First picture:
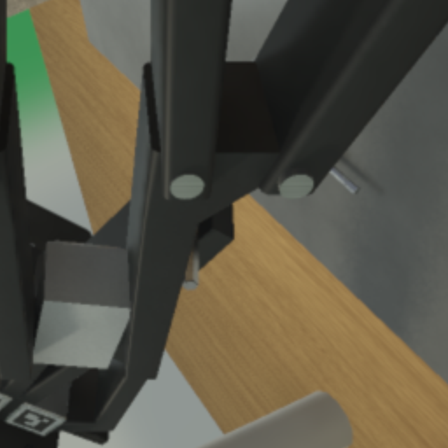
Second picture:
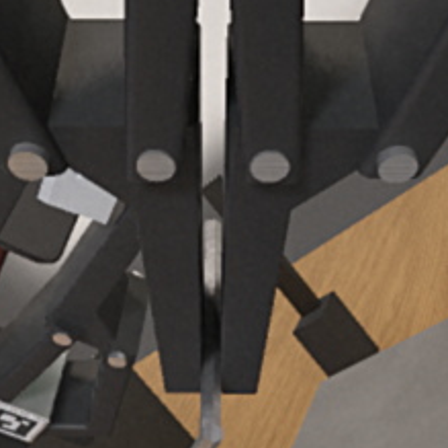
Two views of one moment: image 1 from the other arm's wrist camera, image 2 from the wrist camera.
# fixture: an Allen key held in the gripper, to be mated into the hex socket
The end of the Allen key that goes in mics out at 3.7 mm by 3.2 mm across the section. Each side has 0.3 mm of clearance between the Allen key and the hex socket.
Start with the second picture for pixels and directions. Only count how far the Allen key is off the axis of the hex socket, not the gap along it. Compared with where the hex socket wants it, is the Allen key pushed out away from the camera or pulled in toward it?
Pushed out
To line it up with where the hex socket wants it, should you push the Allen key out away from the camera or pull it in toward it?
Pull in
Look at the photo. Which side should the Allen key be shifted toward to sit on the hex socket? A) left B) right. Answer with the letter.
A
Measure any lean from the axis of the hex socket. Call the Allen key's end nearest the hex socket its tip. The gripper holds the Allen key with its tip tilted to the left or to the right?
The tip is tilted to the left.
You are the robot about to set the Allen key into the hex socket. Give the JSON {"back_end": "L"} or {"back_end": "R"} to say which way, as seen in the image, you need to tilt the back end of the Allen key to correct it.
{"back_end": "L"}
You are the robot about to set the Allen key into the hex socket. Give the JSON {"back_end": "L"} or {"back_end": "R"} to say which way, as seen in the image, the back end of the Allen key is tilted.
{"back_end": "R"}
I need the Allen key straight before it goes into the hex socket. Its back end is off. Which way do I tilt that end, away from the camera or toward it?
Away from the camera.
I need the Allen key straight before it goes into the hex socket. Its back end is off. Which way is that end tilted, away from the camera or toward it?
Toward the camera.
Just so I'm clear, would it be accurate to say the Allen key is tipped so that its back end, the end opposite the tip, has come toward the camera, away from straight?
Yes
